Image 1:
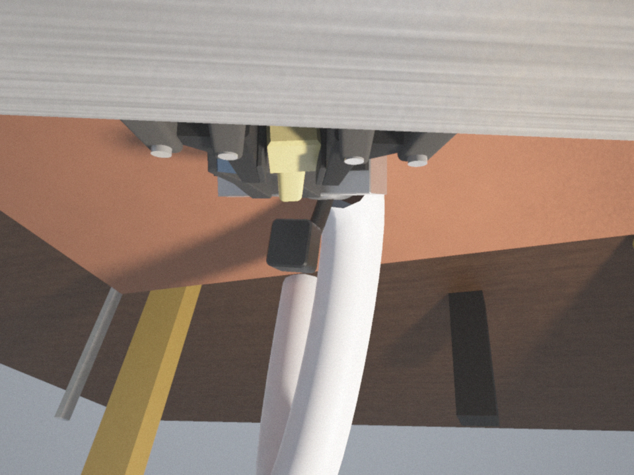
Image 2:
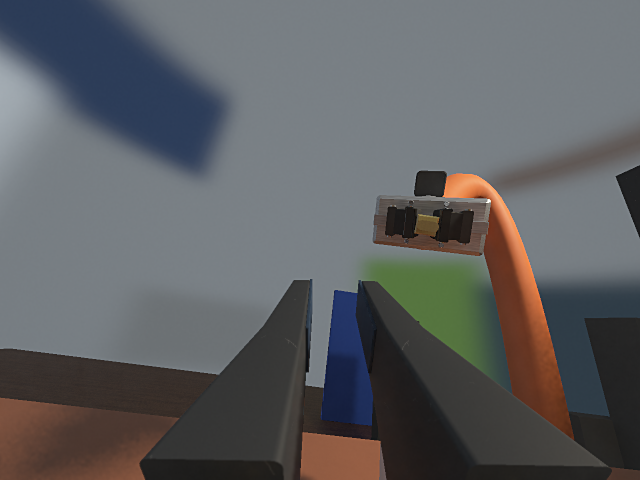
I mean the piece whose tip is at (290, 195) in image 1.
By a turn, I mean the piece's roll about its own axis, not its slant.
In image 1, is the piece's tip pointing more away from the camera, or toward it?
Away
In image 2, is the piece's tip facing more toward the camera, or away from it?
Toward
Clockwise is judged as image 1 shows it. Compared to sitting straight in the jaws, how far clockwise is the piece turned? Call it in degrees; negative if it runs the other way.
-5
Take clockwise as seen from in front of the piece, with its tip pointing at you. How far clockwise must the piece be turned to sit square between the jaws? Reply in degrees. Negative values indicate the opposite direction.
-5
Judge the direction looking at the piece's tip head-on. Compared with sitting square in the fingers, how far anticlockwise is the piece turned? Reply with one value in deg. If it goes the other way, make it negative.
-5
